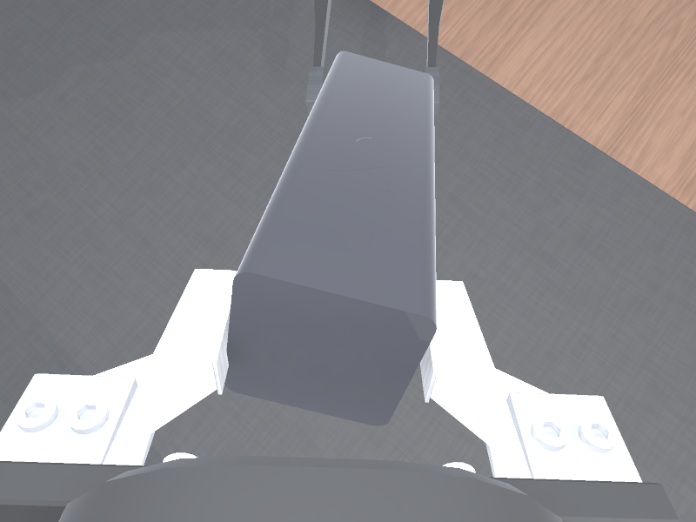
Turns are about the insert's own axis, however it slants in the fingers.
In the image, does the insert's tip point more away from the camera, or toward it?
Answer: Away
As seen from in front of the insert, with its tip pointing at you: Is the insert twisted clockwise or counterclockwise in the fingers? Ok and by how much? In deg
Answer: 9° counterclockwise
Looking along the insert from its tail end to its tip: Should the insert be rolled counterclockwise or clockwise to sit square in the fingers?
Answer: Counterclockwise
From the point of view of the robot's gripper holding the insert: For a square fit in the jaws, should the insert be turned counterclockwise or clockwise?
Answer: Counterclockwise
